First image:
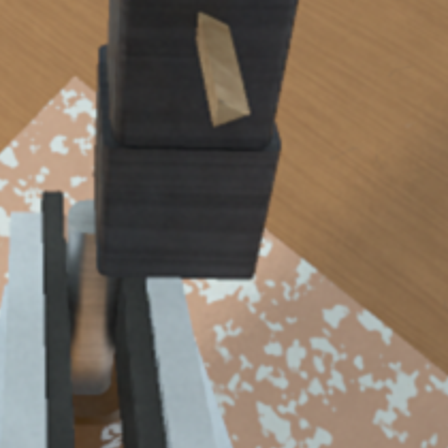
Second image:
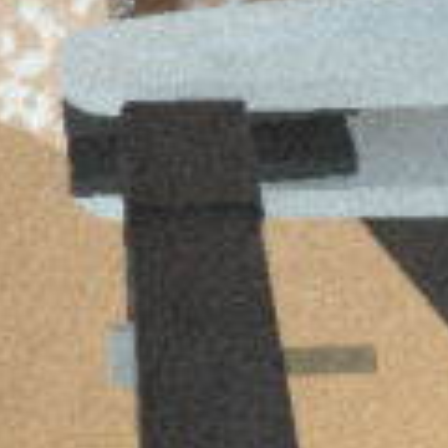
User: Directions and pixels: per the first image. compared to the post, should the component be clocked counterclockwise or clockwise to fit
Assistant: counterclockwise
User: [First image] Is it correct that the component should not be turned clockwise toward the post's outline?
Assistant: Yes
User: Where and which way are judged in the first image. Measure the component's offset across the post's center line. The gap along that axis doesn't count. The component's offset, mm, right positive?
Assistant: 7 mm
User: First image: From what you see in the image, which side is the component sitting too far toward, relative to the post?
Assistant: The right
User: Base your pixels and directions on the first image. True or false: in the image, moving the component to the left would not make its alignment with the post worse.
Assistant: True
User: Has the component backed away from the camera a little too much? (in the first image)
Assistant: No
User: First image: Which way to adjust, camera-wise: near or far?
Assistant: Far.
